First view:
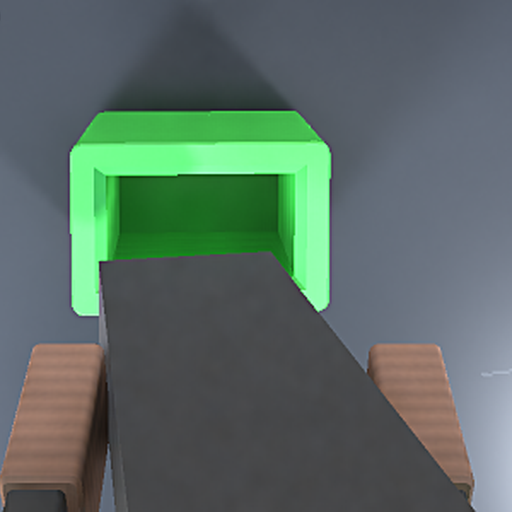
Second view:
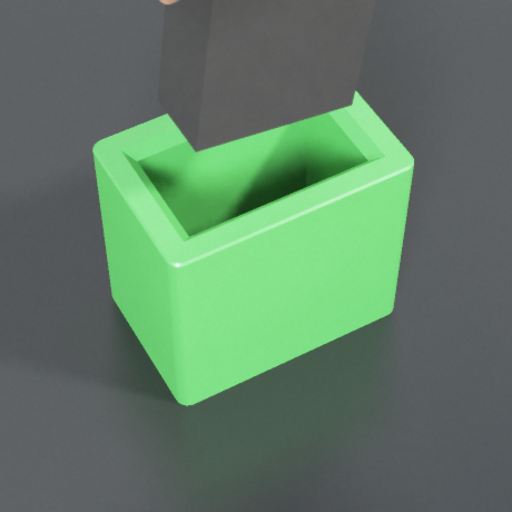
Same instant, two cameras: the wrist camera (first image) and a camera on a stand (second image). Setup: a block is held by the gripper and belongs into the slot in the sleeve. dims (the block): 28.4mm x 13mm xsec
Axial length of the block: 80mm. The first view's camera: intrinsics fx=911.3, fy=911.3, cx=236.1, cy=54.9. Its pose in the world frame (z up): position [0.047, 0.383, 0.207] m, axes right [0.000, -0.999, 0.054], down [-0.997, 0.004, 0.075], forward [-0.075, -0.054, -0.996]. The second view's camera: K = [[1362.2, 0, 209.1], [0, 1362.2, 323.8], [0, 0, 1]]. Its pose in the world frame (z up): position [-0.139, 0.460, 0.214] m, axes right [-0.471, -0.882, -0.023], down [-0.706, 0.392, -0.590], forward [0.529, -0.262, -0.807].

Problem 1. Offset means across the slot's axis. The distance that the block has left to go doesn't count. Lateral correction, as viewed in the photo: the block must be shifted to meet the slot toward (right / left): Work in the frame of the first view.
Right
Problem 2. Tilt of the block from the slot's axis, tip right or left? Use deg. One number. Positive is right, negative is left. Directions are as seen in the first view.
-7
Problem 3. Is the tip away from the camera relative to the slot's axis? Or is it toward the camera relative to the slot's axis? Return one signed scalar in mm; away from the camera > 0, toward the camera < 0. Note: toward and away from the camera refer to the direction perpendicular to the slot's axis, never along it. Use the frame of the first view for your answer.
+5.9
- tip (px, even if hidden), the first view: (185, 293)
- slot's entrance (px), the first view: (201, 229)
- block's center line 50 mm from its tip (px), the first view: (243, 438)
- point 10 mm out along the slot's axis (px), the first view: (202, 244)
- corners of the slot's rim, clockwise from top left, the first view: (104, 177), (296, 175), (295, 279), (106, 282)
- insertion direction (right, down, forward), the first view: [-0.05, -0.07, 1.00]
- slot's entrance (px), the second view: (252, 153)
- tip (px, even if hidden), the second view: (255, 106)
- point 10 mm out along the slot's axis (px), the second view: (252, 111)
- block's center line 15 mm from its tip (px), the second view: (266, 30)
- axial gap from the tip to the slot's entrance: 17.7 mm
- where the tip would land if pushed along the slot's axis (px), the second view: (254, 181)
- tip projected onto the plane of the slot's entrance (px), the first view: (185, 261)
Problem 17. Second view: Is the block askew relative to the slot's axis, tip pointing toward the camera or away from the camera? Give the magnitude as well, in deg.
toward, 4°
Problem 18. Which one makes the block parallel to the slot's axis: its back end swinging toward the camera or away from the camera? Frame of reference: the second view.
toward
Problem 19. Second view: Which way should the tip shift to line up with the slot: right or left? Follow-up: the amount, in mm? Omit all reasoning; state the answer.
left, 0.4 mm
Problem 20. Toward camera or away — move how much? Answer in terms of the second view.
6.6 mm away from the camera.
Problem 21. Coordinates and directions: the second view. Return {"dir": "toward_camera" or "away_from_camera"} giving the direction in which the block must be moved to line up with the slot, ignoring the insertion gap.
{"dir": "away_from_camera"}
